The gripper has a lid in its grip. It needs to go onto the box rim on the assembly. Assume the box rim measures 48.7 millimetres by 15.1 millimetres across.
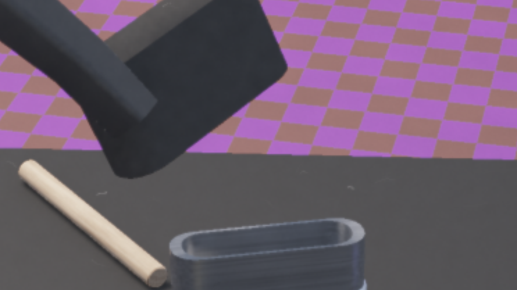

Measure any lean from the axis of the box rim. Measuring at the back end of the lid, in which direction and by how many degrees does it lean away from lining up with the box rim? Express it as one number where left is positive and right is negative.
+22°
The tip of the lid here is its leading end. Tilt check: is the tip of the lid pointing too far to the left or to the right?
right
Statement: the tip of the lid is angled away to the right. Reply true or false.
true
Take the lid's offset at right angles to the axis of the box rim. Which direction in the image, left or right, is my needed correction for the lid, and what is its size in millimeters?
Right, 15 mm
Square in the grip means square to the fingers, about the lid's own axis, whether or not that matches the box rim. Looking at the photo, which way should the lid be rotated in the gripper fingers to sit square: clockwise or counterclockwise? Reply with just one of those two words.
counterclockwise
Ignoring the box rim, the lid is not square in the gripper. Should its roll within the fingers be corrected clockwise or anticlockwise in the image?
Anticlockwise
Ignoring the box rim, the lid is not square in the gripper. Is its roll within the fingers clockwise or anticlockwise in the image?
Clockwise
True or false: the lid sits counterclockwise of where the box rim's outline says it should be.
True.
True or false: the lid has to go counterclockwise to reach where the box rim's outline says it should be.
False.
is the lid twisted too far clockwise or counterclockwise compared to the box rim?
counterclockwise
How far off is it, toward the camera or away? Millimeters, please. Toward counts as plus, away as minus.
+2 mm
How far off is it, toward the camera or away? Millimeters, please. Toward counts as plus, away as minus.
+2 mm
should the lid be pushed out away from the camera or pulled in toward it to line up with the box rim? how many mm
pushed out away from the camera, 2 mm
